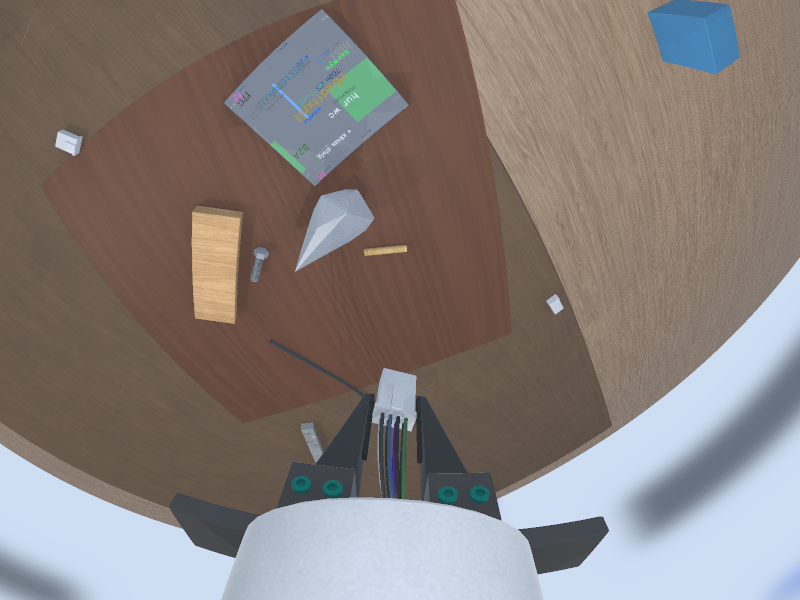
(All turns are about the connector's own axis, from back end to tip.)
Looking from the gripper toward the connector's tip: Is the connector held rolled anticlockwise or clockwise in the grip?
Clockwise

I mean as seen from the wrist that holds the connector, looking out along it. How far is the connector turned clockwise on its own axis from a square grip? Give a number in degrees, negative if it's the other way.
12
